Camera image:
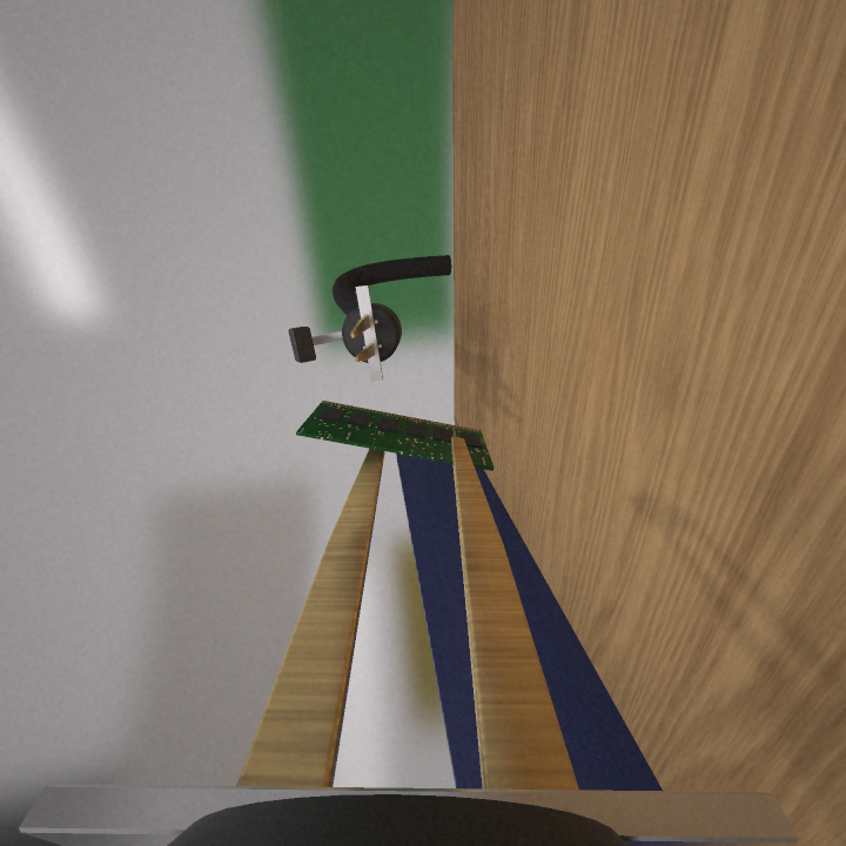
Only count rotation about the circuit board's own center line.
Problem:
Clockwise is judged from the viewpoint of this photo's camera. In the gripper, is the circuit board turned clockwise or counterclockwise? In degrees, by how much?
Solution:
clockwise, 12 degrees

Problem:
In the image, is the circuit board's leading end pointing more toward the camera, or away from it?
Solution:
away
